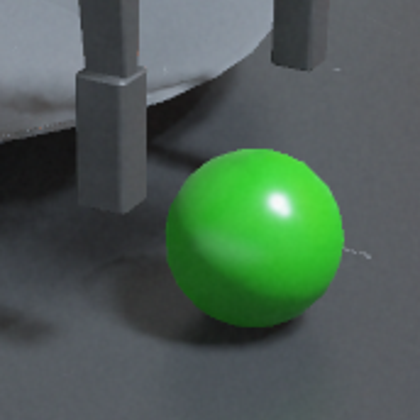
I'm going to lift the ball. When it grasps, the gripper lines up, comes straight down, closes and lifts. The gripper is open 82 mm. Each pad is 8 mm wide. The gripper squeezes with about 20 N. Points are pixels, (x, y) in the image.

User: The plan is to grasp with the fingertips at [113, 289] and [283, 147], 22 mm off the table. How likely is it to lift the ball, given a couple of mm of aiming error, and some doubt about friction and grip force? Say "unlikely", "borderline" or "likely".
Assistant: borderline
